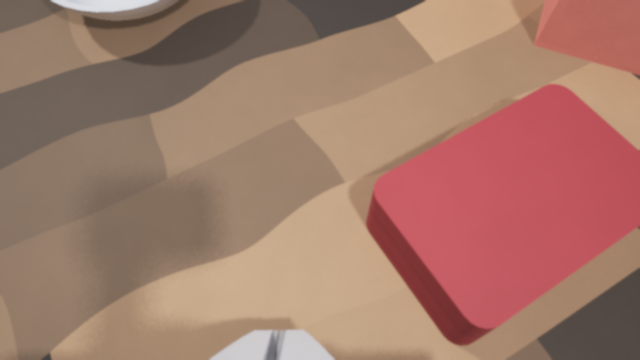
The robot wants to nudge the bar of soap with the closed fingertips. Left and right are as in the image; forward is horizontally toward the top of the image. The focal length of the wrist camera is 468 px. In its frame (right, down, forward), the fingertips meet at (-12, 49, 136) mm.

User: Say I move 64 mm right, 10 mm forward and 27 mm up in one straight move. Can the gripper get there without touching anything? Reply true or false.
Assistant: true
